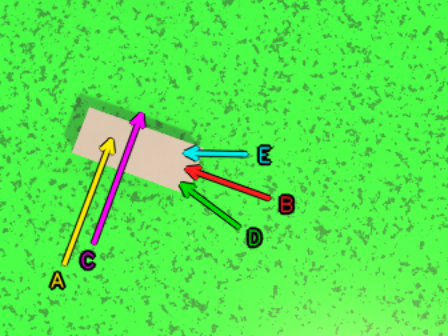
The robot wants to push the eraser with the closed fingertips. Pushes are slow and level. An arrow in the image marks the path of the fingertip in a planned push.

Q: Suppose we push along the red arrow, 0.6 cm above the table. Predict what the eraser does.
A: It slides along with almost no turn.
